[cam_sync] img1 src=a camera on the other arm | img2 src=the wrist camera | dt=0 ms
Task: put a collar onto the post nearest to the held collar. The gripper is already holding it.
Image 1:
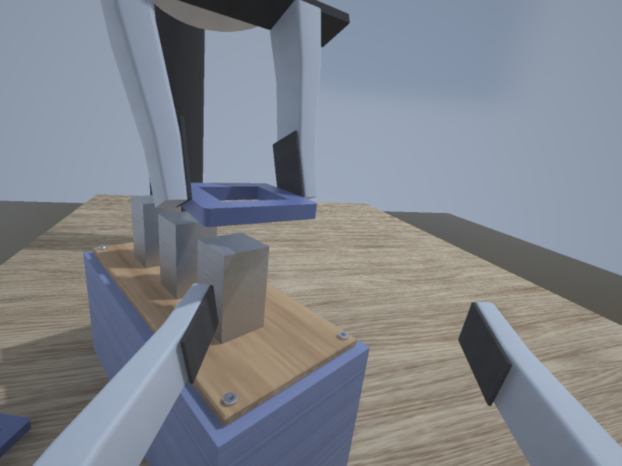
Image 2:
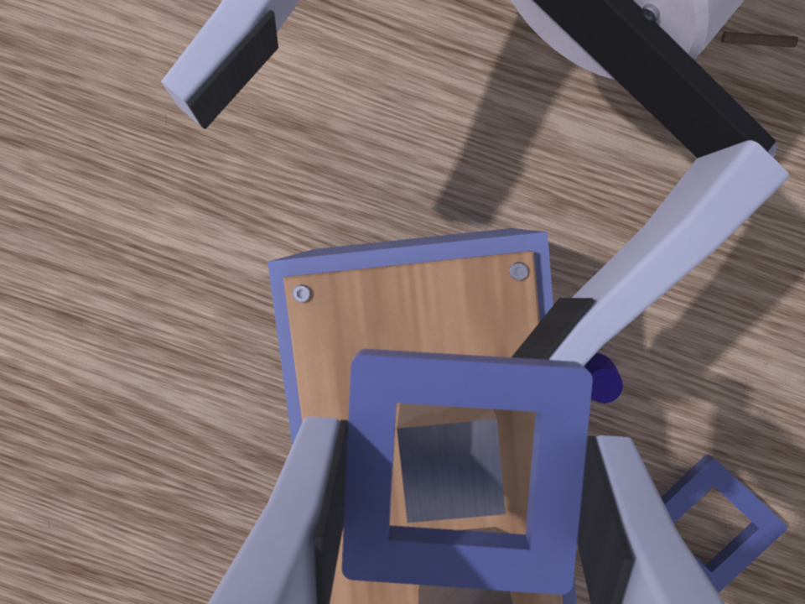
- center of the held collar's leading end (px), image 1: [241, 207]
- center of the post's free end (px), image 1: [233, 242]
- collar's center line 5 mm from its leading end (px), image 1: [242, 196]
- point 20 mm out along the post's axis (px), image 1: [235, 203]
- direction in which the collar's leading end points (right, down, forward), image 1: [-0.11, 0.95, 0.29]
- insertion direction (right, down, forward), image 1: [-0.11, 0.95, 0.29]
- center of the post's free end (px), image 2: [451, 471]
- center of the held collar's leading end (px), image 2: [462, 465]
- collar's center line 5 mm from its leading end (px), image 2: [463, 473]
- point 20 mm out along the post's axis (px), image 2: [454, 506]
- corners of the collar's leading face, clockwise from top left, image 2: [354, 347], [585, 361], [565, 577], [345, 562]
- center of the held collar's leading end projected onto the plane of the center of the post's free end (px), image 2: [457, 434]
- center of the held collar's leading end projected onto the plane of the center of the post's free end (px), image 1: [240, 249]
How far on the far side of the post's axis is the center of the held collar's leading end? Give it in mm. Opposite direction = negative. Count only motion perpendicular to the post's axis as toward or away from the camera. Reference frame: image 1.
-9
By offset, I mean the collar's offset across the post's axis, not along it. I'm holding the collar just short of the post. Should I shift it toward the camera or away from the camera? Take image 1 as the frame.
I should shift it away from the camera.
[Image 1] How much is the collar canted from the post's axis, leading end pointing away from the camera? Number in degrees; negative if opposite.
0
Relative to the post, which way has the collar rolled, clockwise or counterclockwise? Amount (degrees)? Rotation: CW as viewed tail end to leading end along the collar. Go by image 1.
clockwise, 9°
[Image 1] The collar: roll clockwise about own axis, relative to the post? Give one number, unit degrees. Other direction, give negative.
+9
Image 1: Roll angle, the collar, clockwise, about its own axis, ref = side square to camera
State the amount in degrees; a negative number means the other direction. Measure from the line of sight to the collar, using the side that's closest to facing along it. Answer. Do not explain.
-24
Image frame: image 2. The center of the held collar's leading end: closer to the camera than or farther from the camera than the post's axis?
closer
